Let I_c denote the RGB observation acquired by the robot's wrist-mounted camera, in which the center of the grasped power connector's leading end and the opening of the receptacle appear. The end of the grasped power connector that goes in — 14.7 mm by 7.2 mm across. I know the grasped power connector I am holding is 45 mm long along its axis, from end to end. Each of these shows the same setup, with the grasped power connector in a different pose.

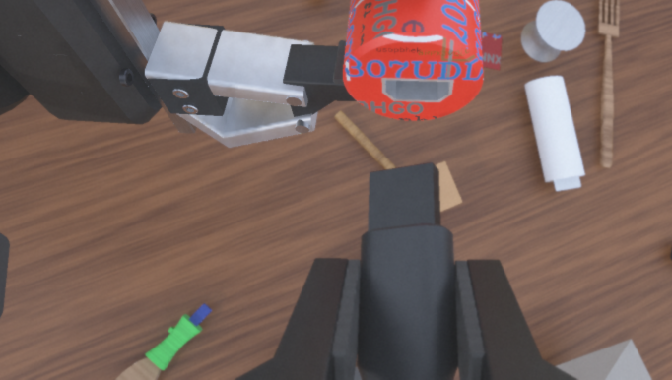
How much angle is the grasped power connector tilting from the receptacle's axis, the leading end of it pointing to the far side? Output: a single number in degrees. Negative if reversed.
-5

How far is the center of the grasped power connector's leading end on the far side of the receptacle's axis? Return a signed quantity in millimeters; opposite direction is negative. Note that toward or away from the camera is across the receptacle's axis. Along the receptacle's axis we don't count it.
0.1
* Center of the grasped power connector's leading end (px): [406, 172]
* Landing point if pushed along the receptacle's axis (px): [408, 90]

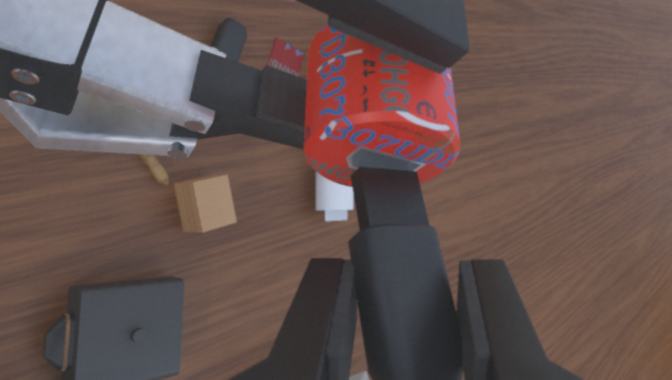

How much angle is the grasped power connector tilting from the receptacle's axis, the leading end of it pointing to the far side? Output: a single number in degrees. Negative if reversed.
-2

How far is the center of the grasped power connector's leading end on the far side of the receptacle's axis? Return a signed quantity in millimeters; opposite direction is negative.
2.6
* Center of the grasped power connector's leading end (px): [381, 175]
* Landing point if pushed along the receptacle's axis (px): [380, 169]

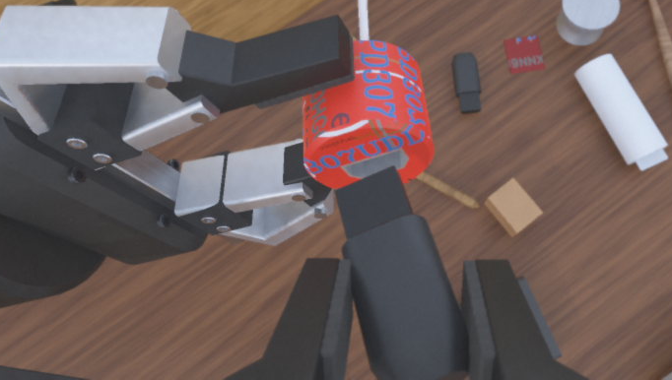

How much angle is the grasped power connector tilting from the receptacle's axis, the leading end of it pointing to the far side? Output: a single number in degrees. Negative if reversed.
4

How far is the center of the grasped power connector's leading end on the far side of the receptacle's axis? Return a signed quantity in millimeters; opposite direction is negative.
-11.4
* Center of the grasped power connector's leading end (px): [369, 184]
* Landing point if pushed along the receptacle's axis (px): [365, 142]

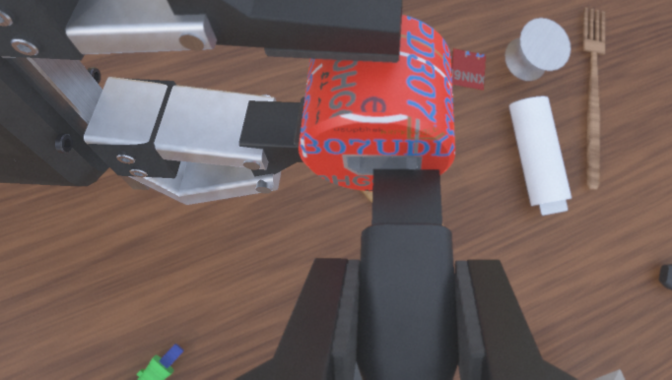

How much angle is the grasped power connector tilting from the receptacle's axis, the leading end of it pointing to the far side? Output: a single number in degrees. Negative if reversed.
1

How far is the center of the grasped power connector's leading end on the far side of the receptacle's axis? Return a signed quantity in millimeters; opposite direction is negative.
4.3
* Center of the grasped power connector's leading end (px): [405, 176]
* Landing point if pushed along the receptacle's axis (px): [405, 174]

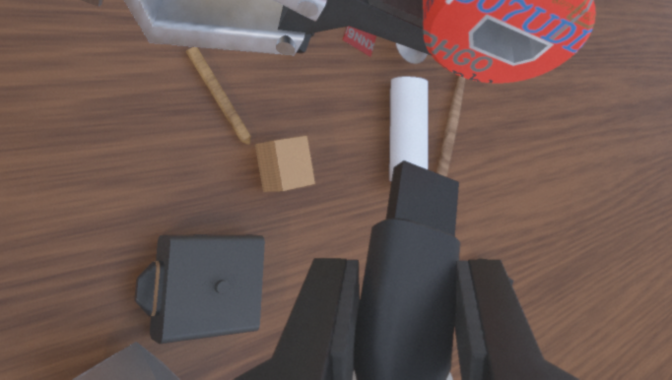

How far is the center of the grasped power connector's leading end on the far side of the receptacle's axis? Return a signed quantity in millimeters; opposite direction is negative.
21.8
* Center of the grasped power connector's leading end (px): [423, 175]
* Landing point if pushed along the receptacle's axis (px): [422, 109]

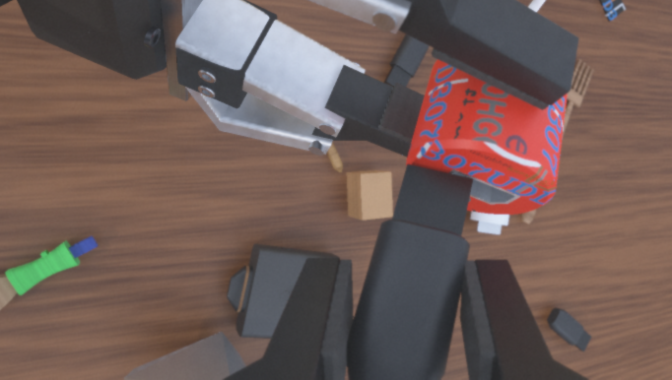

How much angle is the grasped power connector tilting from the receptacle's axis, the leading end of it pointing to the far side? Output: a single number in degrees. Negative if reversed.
0

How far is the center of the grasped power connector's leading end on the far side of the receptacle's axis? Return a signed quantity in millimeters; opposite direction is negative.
-3.3
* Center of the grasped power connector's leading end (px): [439, 177]
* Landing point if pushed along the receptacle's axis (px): [440, 174]

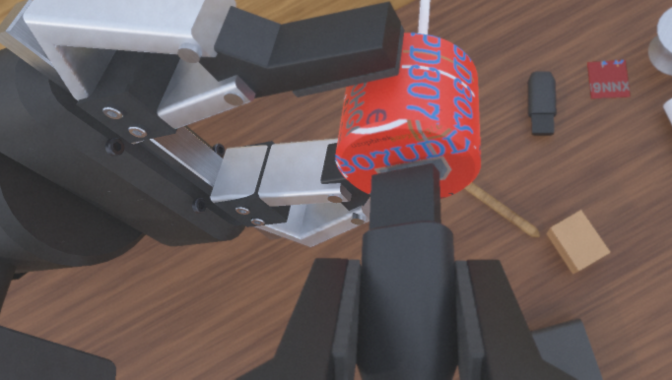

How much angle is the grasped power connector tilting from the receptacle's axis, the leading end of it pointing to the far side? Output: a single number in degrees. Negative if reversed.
-5

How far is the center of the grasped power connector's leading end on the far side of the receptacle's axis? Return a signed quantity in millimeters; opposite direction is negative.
-3.2
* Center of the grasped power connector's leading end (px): [407, 175]
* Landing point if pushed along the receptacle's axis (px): [408, 165]

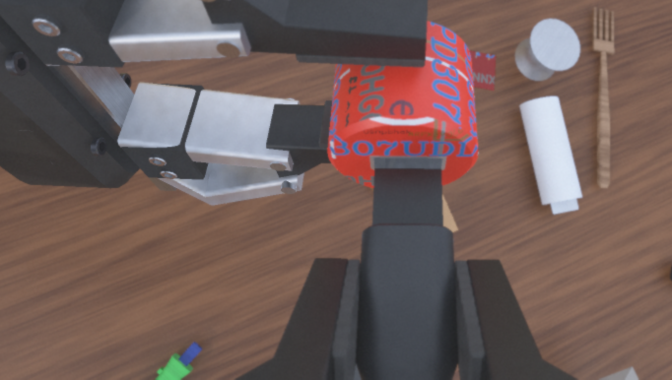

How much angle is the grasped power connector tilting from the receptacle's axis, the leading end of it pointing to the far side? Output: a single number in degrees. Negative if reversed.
0

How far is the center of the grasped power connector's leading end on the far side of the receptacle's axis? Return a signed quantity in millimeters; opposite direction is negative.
0.0
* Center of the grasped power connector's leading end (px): [407, 175]
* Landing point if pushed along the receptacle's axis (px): [407, 166]
